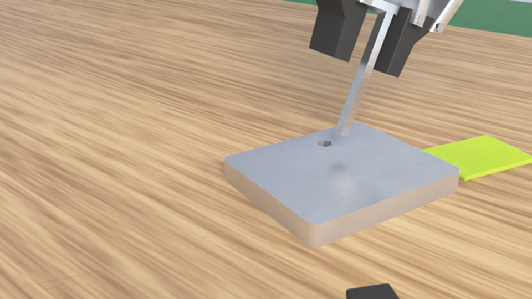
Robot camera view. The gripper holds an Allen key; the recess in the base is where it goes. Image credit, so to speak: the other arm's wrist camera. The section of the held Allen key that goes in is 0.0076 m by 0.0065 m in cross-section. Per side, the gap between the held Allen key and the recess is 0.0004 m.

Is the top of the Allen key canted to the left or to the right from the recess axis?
right

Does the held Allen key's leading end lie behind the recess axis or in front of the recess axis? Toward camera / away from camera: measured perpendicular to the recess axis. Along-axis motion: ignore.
in front

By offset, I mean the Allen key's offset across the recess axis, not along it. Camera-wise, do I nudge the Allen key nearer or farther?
farther

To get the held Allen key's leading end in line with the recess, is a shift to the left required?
yes

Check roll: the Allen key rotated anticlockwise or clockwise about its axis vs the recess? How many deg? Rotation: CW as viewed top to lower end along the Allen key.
Hard to tell from this view: somewhere between 31 degrees clockwise and 1 degree clockwise. A closer look or another angle would help.

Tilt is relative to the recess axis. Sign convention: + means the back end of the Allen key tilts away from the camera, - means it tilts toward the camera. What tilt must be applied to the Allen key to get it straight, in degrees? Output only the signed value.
-14

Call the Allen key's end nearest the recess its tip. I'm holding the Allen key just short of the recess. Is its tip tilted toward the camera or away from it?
Toward the camera.

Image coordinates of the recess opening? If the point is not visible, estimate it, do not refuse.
[324, 143]

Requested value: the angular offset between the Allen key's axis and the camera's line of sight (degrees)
81 degrees

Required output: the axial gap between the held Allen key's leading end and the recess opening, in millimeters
9.6 mm

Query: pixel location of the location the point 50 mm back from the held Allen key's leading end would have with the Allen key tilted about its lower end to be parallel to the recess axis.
[347, 31]

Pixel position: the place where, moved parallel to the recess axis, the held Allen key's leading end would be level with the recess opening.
[339, 152]
